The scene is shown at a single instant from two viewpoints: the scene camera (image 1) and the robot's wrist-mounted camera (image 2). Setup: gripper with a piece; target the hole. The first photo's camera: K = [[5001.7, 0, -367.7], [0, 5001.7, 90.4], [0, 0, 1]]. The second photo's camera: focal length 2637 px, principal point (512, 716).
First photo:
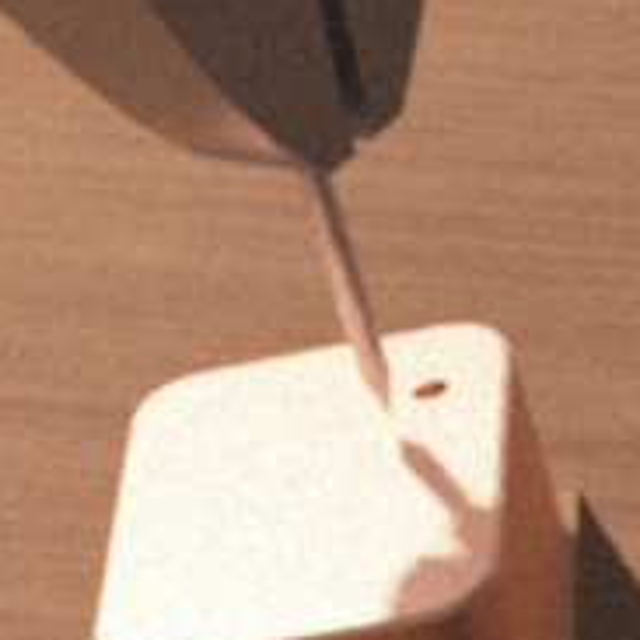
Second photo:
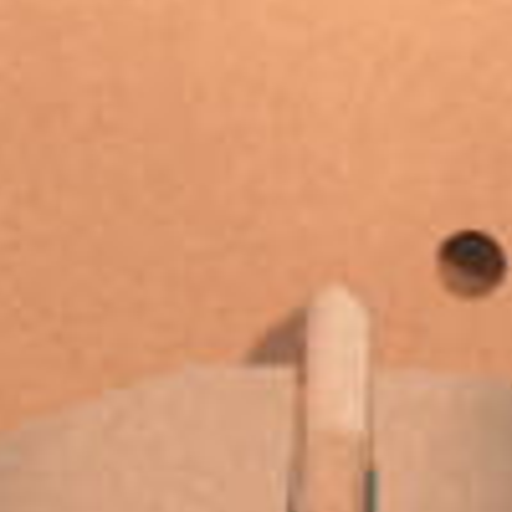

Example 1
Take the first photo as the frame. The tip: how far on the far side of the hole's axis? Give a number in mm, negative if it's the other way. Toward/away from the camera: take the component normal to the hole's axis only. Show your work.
The first photo: tip at (388, 414), hole at (430, 390)
The second photo: tip at (335, 287), hole at (470, 265)
Let g be the gap along the axis, d the offset away from the first photo's camera, and s the offset to the right in the first photo
s ≈ -4.7 mm
In the first photo it looks -1.1 mm out along the axis: 0.87 g + 0.5 d = -1.1
In the second photo it looks -7.3 mm across the axis (right is positive): 0.79 d + 0.61 s = -7.3
Solving: g = 2.0 mm, d = -5.6 mm
Final answer: -5.6
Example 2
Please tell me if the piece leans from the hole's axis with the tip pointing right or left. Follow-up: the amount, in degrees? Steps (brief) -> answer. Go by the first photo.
Tip at (388, 414)
20 mm back along its center line: (335, 246)
If it were straight, that would be at (335, 246)
The difference has a component of 0.0 px left
At about 10.21 px/mm, that's 0.0 / 10.21 = 0.0 mm
Its back end leans asin(0.0 / 20) = 0° that way
Final answer: 0 degrees
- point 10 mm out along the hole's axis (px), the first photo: (404, 307)
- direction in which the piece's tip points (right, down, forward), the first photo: [0.32, 0.86, 0.40]
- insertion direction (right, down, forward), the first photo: [0.32, 0.86, 0.40]
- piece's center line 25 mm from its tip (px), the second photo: (332, 477)
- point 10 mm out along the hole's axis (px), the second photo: (477, 331)
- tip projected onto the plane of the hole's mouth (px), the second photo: (336, 275)
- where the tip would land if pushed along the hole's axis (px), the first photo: (393, 430)
